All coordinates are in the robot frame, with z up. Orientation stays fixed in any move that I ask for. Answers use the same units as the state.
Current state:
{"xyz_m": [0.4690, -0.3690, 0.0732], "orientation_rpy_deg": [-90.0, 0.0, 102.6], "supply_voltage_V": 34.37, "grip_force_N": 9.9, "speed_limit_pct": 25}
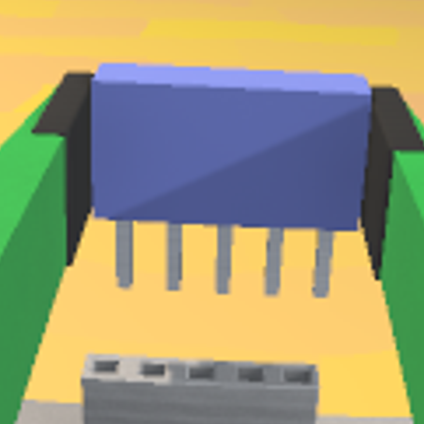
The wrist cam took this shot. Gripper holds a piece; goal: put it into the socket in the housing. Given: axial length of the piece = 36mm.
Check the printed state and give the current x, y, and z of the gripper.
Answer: [0.4690, -0.3690, 0.0732]

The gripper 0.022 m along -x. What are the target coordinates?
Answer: [0.4470, -0.3690, 0.0732]

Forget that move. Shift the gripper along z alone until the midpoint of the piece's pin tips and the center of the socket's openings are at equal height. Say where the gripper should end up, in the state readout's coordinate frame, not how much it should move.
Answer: [0.4690, -0.3690, 0.0591]
